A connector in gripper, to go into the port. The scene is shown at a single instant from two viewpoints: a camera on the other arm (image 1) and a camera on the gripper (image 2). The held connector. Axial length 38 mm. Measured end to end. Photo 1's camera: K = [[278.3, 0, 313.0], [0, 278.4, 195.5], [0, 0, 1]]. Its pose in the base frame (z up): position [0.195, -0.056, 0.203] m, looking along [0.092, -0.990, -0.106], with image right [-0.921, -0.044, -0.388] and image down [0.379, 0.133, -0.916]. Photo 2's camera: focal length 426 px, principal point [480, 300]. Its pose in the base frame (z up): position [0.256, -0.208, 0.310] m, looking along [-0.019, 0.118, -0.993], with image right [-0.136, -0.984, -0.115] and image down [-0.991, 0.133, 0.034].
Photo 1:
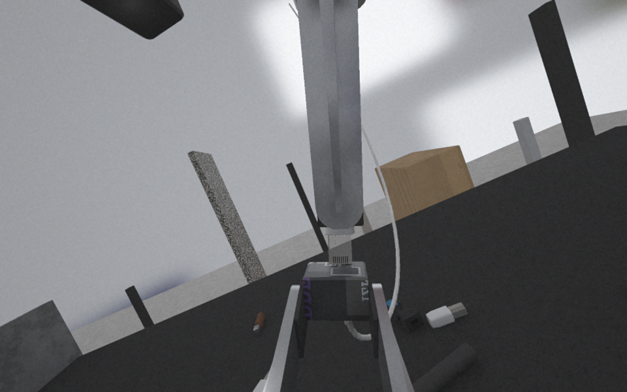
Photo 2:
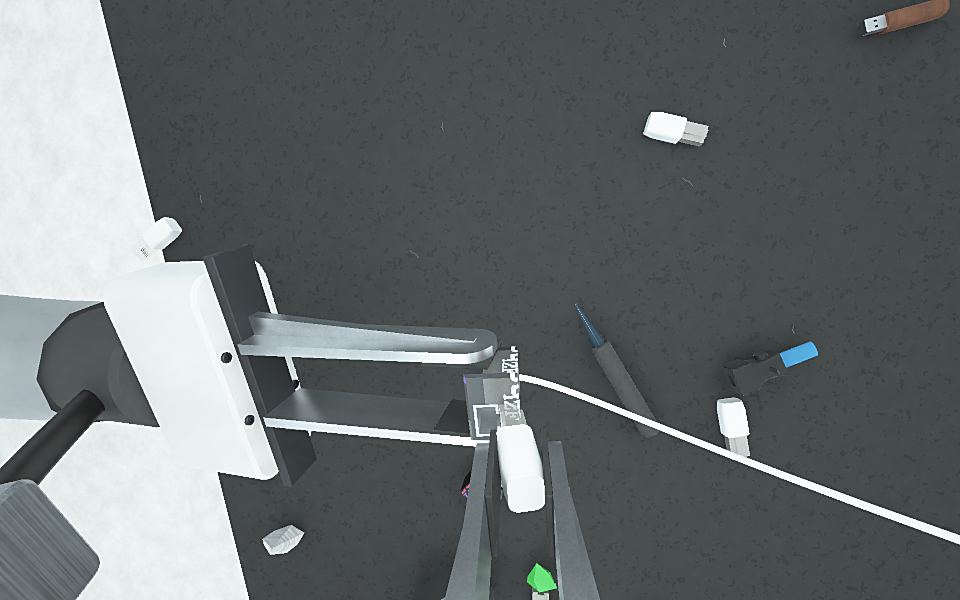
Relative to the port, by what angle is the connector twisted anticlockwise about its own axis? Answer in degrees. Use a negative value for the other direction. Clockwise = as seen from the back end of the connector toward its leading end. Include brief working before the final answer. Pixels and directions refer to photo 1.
Across its leading end, its midline runs from [329, 262] to [352, 262]
Matched to the port, that would run from [329, 262] to [352, 262]
So it's rolled about 0°
Answer: 0

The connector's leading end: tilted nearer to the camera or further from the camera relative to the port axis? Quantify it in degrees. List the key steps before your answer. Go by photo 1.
If it were straight, the connector would be seen about 68° from end-on
It's seen about 77° from end-on
Its back end leans 77 - 68 = 9° further from the camera, so its leading end points nearer to the camera
Answer: nearer, 9 deg

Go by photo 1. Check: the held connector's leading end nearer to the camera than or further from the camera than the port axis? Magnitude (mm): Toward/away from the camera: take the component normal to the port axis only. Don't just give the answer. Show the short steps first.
Photo 1: leading end at [340, 262], port at [345, 271]
Photo 2: leading end at [508, 416], port at [487, 420]
Let g be the gap along the axis, d the offset away from photo 1's camera, and s the offset to the right in photo 1
s ≈ -2.1 mm
In photo 1 it looks 4.3 mm out along the axis: 0.91 g + 0.4 d = 4.3
In photo 2 it looks 7.8 mm across the axis (right is positive): 0.98 d + 0.2 s = 7.8
Solving: g = 1.0 mm, d = 8.4 mm
Answer: further, 8.4 mm

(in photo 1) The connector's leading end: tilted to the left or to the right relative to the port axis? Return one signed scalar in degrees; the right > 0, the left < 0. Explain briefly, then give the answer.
Leading end at [340, 262]
10 mm back along its center line: [340, 243]
If it were straight, that would be at [339, 244]
The difference has a component of 0.1 px to the right
At about 1.96 px/mm, that's 0.1 / 1.96 = 0.1 mm
Its back end leans asin(0.1 / 10) = 1° that way, so its leading end points to the left
Answer: -1

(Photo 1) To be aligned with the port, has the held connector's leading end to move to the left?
no

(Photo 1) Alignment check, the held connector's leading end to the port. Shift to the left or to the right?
right
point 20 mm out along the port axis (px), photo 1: [343, 231]
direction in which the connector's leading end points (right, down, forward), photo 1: [0.04, 1.00, -0.01]
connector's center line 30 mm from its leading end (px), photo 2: [521, 474]
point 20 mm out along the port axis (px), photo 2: [483, 457]
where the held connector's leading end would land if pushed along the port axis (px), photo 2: [508, 414]
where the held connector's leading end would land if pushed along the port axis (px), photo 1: [340, 264]

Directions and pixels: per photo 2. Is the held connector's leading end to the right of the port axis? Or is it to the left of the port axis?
right

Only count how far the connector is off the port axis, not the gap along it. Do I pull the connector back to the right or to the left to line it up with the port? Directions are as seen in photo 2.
left

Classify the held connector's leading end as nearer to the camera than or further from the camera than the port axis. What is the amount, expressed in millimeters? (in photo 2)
nearer, 3.5 mm

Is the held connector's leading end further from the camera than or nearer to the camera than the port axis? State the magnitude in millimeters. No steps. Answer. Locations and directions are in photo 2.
nearer, 3.5 mm
